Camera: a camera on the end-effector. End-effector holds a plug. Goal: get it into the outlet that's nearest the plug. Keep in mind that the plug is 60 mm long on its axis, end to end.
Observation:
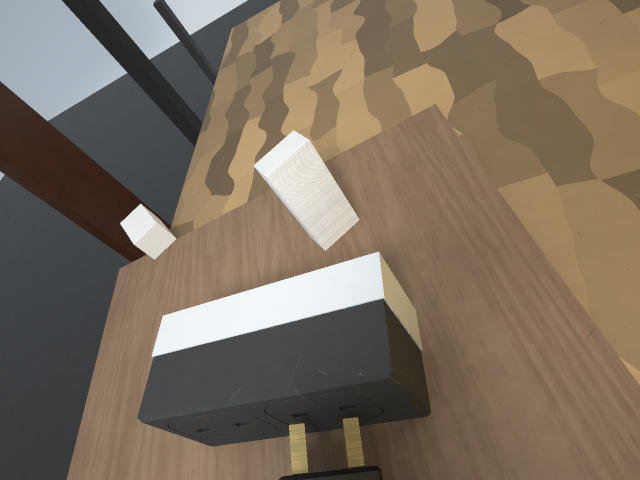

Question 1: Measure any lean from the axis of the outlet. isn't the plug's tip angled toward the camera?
yes
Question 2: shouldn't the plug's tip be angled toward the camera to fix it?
no
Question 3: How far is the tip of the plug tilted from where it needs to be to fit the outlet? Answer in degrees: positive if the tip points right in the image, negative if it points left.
-6°
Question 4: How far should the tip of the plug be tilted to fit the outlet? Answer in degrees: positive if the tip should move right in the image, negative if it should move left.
+6°
